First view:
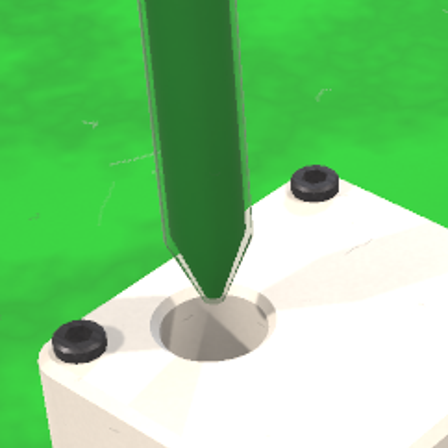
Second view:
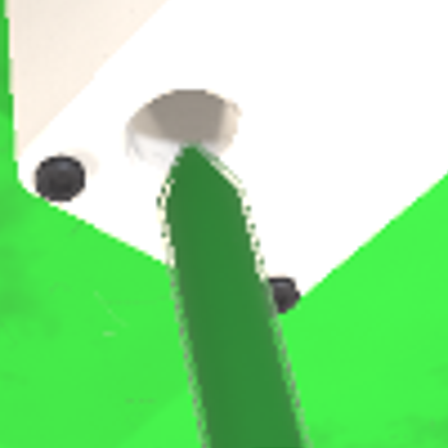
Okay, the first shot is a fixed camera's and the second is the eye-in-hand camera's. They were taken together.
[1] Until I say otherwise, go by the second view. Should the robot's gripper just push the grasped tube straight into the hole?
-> Yes. It's lined up and straight, so push it straight in.
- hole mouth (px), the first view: [213, 321]
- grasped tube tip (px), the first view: [214, 298]
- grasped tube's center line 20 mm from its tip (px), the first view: [202, 168]
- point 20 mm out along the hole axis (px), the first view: [202, 193]
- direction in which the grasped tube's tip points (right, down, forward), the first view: [0.02, 0.77, 0.63]
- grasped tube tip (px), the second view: [190, 148]
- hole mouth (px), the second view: [185, 136]
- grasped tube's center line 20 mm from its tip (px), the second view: [213, 256]
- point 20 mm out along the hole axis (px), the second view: [207, 242]
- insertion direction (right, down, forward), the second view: [-0.22, -0.73, 0.65]
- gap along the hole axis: 3.2 mm
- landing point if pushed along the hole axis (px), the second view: [187, 132]
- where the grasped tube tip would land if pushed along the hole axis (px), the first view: [215, 317]
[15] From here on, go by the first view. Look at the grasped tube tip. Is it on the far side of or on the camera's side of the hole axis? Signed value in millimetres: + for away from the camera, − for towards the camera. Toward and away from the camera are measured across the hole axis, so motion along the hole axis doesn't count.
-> 0.7
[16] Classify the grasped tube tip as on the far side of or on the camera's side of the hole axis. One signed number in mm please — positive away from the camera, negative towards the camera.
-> 0.7
